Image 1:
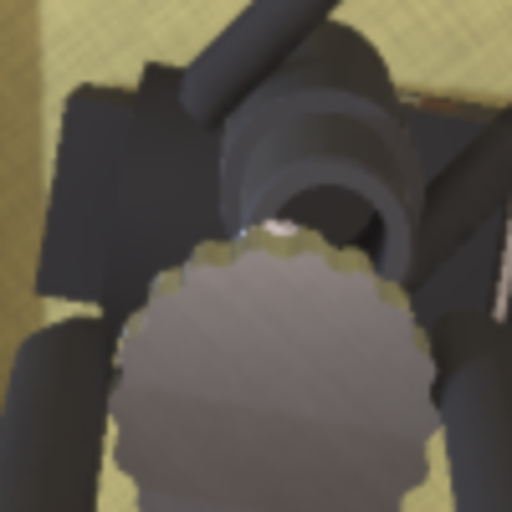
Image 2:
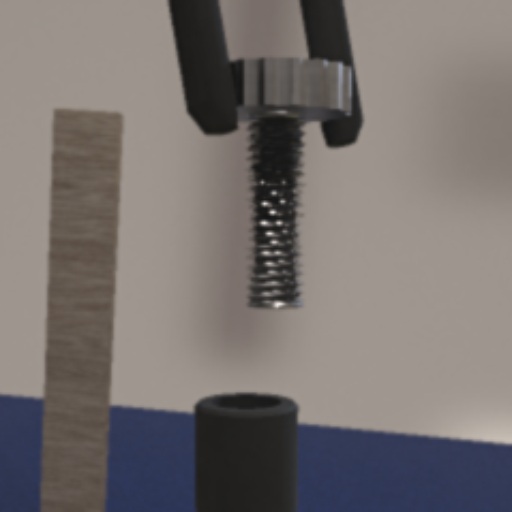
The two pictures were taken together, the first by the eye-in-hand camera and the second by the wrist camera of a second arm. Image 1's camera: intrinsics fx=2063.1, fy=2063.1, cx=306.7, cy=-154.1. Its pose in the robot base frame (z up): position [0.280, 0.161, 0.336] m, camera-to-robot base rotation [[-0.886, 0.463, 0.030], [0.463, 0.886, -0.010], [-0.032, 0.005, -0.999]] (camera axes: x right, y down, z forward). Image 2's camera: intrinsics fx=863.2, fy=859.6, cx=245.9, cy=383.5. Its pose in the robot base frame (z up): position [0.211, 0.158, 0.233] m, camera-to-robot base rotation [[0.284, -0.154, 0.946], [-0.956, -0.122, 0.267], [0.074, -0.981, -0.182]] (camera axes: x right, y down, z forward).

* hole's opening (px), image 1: (328, 244)
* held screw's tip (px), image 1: (273, 273)
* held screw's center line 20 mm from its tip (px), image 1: (274, 393)
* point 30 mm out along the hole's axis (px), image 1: (347, 415)
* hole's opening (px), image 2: (246, 401)
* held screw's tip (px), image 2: (274, 306)
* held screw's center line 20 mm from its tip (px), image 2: (276, 99)
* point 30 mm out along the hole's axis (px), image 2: (246, 91)
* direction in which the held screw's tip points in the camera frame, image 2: [0.00, 0.98, 0.18]
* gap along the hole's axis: 10 mm
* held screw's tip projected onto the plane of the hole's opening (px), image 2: (274, 398)
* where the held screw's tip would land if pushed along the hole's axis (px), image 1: (272, 230)
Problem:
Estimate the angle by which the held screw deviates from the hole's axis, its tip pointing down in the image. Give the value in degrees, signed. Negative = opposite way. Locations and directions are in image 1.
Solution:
0
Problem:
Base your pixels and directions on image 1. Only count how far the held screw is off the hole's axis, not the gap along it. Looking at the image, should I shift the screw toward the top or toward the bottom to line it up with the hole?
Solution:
Shift it toward the bottom of the image.
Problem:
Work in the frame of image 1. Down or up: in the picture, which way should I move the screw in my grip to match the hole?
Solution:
down
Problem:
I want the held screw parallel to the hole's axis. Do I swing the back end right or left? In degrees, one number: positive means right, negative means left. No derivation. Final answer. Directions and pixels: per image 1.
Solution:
0
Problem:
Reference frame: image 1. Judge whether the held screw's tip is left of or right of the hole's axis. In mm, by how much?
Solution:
left, 3 mm
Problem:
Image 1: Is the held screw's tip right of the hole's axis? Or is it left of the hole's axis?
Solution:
left
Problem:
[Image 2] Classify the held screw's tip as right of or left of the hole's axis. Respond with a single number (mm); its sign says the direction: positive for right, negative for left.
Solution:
3
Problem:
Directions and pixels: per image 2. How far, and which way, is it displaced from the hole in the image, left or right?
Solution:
3 mm right
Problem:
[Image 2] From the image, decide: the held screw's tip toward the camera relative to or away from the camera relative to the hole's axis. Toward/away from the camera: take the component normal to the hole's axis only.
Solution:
away
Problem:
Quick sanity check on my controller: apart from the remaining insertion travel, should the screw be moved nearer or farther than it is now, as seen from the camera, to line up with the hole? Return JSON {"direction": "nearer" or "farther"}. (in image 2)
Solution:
{"direction": "nearer"}
